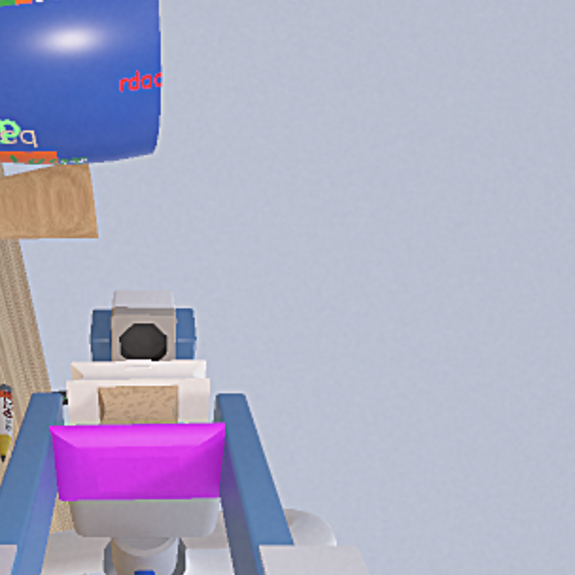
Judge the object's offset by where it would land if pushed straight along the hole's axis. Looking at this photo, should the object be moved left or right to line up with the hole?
It should be moved right.
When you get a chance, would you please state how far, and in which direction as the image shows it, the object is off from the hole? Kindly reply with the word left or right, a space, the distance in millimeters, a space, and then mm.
left 1.7 mm
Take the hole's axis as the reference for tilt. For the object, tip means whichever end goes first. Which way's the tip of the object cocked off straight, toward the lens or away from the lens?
Away
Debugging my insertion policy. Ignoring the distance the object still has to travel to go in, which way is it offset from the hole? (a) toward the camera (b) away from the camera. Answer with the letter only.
a
